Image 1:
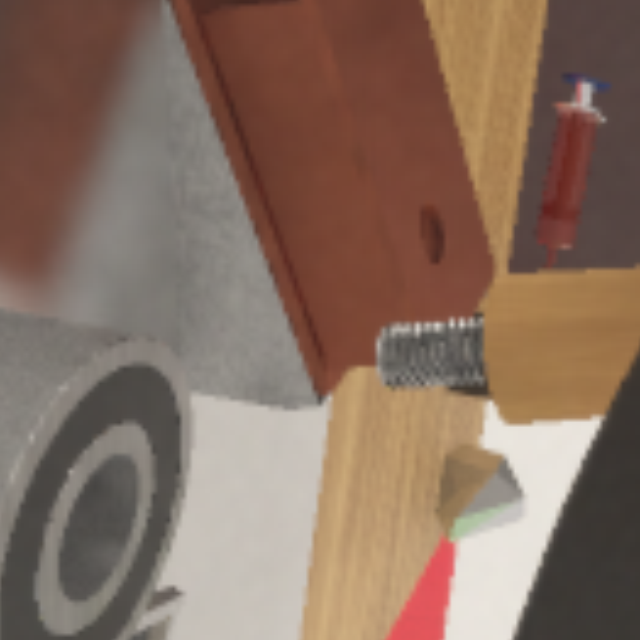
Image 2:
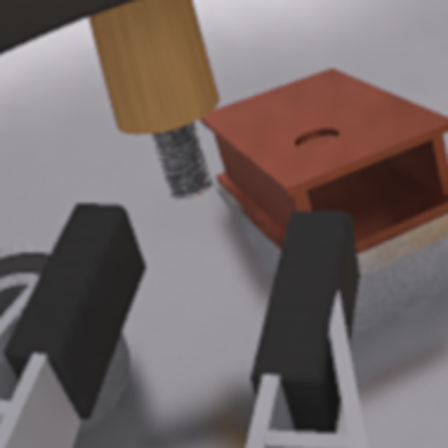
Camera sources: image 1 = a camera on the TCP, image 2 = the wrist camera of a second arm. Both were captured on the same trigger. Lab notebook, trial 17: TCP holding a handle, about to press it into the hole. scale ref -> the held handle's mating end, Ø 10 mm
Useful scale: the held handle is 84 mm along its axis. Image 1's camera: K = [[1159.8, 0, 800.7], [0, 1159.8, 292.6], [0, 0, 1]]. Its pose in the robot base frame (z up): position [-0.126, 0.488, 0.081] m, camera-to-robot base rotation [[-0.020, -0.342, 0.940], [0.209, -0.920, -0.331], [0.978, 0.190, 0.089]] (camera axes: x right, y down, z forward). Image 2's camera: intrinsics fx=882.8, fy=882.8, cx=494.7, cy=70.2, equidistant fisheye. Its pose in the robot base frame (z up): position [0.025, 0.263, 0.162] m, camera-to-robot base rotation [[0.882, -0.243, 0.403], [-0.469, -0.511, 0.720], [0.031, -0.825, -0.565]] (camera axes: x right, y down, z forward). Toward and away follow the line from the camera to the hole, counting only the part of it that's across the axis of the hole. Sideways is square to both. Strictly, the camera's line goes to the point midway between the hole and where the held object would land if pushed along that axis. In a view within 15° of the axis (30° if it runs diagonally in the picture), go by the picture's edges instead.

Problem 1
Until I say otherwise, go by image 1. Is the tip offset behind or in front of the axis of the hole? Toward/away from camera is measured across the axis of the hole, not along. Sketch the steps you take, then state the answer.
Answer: Image 1: tip at (388, 357), hole at (432, 232)
Image 2: tip at (191, 189), hole at (316, 137)
Let g be the gap along the axis, d the offset away from image 1's camera, and s the offset downward in image 1
s ≈ 19.0 mm
In image 1 it looks -8.6 mm out along the axis: 0.93 g + 0.36 d - 0.02 s = -8.6
In image 2 it looks -29.1 mm across the axis (right is positive): 0.99 d - 0.11 s = -29.1
Solving: g = 1.7 mm, d = -27.3 mm
Final answer: In front
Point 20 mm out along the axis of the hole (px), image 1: (546, 220)
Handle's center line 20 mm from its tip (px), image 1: (520, 348)
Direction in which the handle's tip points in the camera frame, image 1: [-1.00, 0.07, 0.04]
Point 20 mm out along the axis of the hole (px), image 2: (296, 56)
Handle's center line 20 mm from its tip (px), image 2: (165, 103)
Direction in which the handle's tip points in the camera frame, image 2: [0.14, 0.93, 0.35]
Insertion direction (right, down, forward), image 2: [0.16, 0.93, 0.32]
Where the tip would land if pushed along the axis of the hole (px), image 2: (193, 195)
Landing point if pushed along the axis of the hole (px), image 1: (378, 358)
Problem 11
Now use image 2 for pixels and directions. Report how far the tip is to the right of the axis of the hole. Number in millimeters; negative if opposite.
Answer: -30.2
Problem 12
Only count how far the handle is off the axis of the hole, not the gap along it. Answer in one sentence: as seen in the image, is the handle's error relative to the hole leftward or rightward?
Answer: Its error is leftward.
